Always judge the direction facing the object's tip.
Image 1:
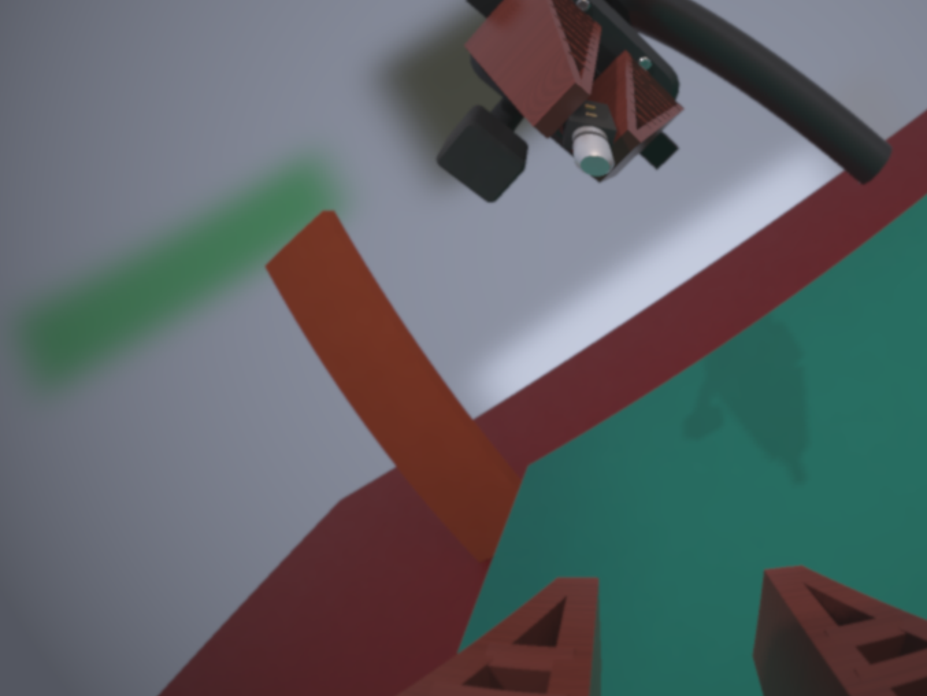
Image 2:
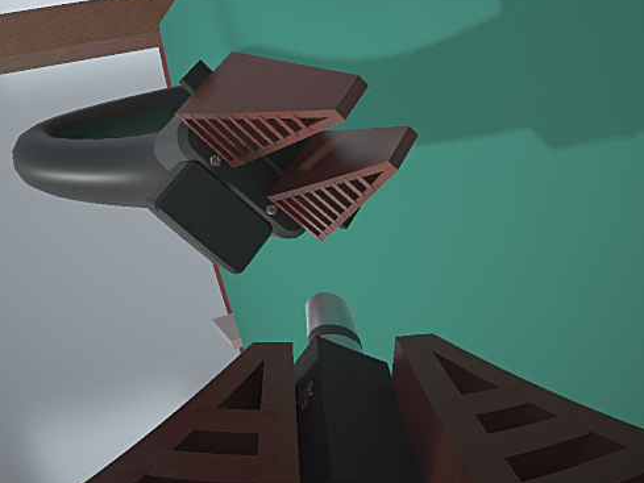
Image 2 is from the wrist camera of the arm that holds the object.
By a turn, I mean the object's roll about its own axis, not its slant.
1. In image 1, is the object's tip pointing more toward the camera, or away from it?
Toward
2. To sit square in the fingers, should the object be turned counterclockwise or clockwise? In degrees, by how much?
Clockwise, 30°
